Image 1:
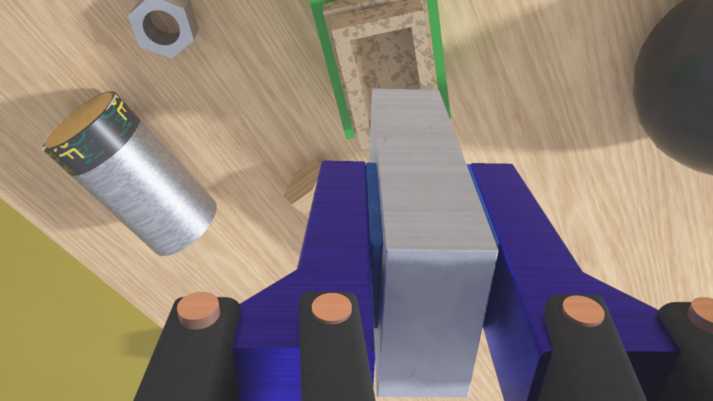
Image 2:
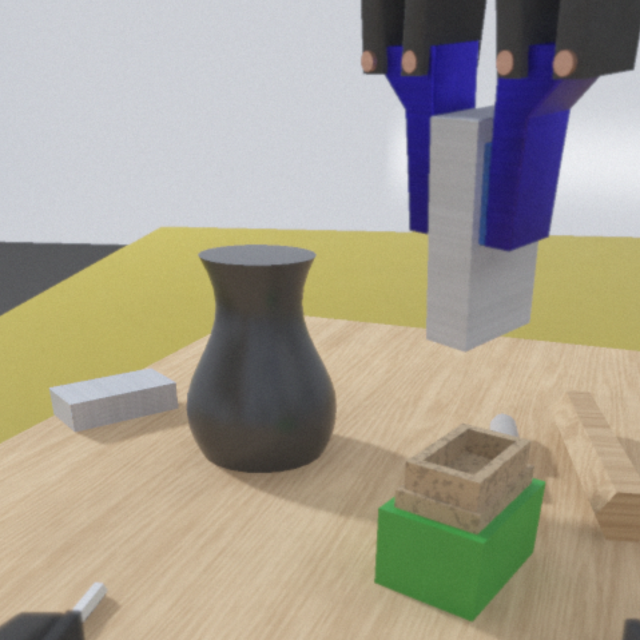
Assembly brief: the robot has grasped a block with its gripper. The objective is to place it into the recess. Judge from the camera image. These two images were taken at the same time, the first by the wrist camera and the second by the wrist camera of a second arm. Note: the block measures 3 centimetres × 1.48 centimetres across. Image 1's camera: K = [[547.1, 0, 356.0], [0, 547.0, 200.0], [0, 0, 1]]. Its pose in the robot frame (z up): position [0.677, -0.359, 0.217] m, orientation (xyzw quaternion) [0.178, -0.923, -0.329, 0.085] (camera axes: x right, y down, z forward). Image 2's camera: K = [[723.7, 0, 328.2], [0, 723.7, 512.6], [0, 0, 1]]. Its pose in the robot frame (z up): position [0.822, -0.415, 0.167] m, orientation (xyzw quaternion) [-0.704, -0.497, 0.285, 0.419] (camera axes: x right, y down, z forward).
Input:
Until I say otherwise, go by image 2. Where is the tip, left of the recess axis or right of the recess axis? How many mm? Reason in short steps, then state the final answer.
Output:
Tip at (478,331), recess at (470,450)
Gap along the axis ≈ 40.7 mm
Pushed straight in, it lands at (464,455)
Its miss has a component of 5.9 px left
Scale that way ≈ 3.09 px/mm
Offset = 5.9 / 3.09 = 1.9 mm
Final answer: Left, 1.9 mm

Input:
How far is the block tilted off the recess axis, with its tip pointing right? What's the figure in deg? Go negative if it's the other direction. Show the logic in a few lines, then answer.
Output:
Tip at (478,331)
50 mm back along its center line: (490,146)
If it were straight, that would be at (500,143)
The difference has a component of 8.9 px left
At about 3.88 px/mm, that's 8.9 / 3.88 = 2.3 mm
Its rear end leans asin(2.3 / 50) = 3° that way, so its tip points right
Final answer: +3

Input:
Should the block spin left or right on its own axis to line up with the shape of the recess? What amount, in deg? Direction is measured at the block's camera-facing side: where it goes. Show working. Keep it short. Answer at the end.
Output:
Across its tip, its midline runs from (459,325) to (498,337)
Matched to the recess, that would run from (456,327) to (501,335)
So it's rolled about 13° left
Final answer: Right, 13 degrees

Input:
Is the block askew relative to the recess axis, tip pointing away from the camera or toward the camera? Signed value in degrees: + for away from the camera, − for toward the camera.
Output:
+7

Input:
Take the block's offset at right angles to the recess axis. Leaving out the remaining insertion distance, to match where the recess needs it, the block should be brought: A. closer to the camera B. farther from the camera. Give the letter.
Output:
B

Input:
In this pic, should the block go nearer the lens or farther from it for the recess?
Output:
Farther
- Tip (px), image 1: (400,149)
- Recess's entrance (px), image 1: (389,85)
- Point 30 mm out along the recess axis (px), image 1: (399,141)
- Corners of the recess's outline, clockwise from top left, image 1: (348,40), (411,26), (426,126), (370,137)
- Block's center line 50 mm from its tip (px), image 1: (425,293)
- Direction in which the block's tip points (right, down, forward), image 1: [-0.01, -0.54, 0.84]
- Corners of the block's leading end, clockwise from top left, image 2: (426,339), (490,312), (529,323), (465,352)
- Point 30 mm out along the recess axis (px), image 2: (481,362)
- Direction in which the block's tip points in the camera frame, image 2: [0.06, 0.82, 0.57]
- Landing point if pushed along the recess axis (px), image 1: (386,70)
